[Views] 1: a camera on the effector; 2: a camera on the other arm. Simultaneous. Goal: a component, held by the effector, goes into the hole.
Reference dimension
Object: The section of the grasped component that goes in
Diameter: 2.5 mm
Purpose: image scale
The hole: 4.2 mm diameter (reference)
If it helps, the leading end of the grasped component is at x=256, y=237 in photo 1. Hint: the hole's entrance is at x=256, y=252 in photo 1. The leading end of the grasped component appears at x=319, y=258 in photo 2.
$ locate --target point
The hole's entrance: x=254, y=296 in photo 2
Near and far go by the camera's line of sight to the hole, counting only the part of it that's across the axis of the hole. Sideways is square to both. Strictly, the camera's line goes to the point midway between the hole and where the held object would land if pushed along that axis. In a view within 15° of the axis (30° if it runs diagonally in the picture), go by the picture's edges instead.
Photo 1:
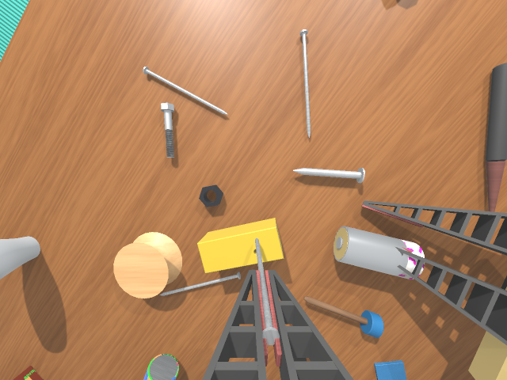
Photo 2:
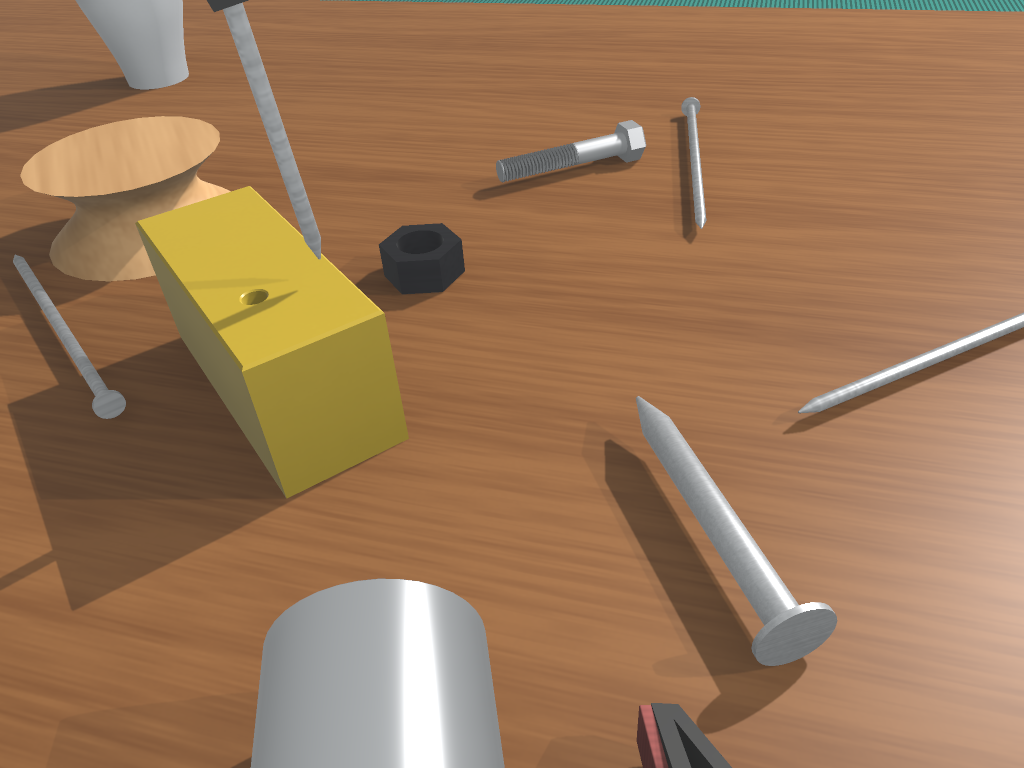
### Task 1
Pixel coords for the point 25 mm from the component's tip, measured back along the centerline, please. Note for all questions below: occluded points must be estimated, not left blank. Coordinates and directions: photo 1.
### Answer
x=259, y=256
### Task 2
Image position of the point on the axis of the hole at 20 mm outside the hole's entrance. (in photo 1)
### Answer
x=254, y=265
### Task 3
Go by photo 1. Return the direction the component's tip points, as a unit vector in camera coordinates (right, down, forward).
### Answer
[-0.02, -0.18, 0.98]
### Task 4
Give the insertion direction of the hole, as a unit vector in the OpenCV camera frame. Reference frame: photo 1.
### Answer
[0.10, -0.10, 0.99]
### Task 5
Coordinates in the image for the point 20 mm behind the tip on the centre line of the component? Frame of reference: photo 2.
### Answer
x=281, y=149
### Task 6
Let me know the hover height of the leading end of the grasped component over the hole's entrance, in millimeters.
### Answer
4
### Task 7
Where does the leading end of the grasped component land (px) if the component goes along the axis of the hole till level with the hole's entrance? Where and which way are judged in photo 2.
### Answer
x=324, y=279
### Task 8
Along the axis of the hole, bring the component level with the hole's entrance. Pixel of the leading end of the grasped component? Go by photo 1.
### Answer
x=256, y=236
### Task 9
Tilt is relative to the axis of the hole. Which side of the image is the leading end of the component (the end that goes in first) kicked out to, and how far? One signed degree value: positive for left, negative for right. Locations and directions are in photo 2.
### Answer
-4.6°
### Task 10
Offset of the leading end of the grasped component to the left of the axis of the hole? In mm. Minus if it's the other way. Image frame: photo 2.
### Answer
-12
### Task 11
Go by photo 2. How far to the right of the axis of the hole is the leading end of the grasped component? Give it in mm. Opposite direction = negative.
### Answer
12
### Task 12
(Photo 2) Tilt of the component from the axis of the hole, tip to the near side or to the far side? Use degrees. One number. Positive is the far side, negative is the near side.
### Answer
7.1
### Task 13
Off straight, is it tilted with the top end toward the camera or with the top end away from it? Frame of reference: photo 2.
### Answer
Top toward
